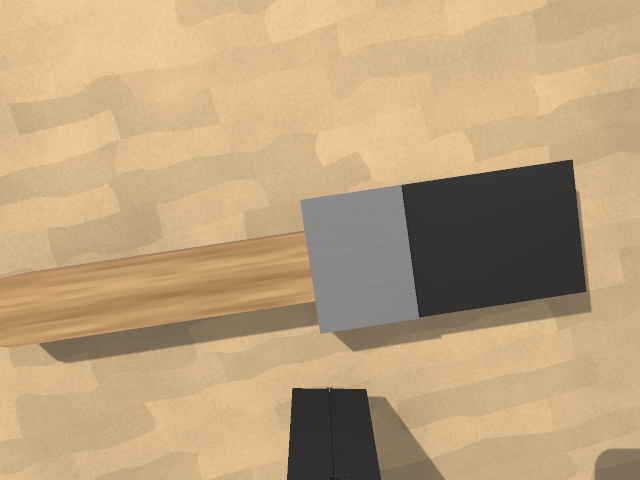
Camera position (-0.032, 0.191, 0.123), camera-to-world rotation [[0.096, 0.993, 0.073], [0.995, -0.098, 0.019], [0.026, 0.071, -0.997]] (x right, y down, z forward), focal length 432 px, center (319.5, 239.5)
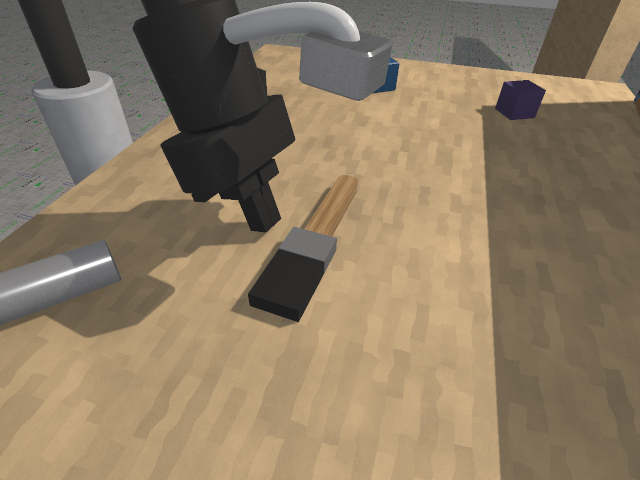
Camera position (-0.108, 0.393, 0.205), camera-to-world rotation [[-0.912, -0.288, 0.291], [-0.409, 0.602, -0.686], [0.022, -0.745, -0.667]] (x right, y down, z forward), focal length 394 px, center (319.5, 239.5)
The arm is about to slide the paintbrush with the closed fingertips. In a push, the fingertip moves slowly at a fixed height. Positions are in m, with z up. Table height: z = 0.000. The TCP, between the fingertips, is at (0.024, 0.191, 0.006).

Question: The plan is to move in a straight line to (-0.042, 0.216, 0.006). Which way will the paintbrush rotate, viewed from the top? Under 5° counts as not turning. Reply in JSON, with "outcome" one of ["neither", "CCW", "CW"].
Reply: {"outcome": "CCW"}
